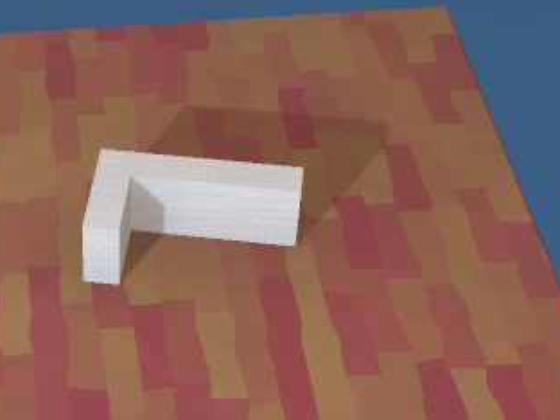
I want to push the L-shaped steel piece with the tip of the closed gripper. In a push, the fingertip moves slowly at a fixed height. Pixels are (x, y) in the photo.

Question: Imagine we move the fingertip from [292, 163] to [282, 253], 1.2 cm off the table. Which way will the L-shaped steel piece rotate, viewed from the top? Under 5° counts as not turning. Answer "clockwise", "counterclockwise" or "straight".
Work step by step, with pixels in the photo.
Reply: In the photo, it goes mostly down.
The center of mass is at [172, 206]. Projected to the push's height, it's at [172, 212].
The push's line passes right of the center of mass.
Pushing down, right of the center of mass, turns it clockwise.
Answer: clockwise
